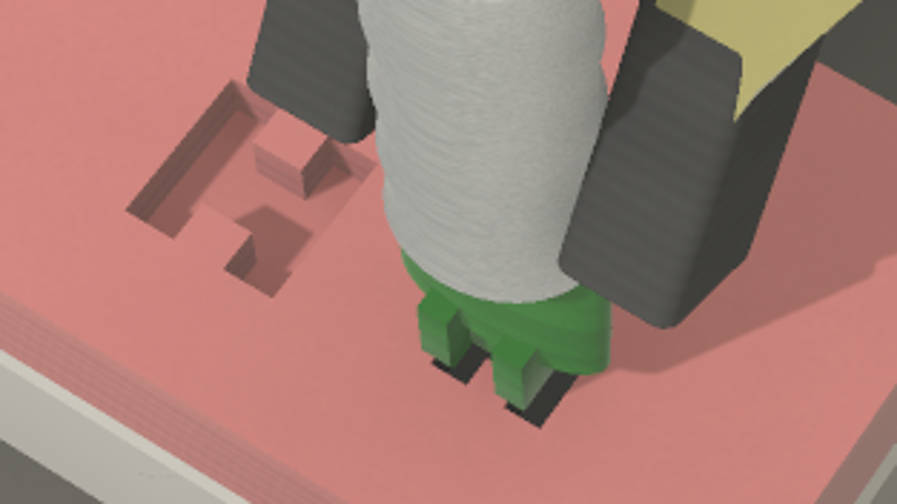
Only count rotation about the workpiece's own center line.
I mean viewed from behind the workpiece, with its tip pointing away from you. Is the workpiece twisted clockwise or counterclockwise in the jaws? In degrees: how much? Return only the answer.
0°
